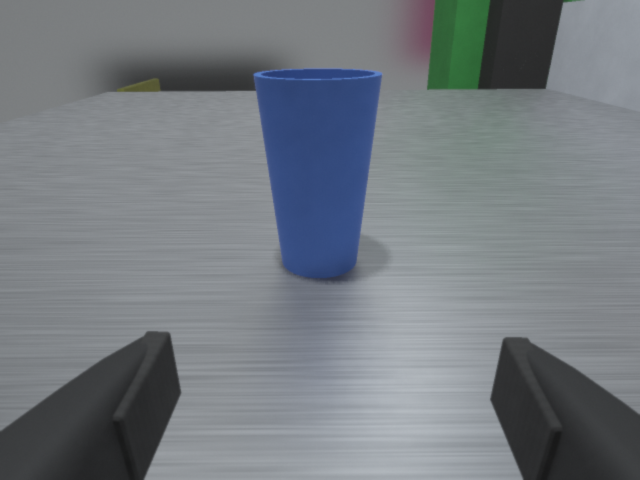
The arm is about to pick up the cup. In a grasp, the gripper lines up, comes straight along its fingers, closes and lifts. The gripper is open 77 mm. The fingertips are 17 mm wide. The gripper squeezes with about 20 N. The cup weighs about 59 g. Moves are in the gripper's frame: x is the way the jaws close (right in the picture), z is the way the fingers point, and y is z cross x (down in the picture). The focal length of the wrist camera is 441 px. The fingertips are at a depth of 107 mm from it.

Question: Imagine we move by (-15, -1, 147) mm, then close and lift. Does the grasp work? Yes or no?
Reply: Yes
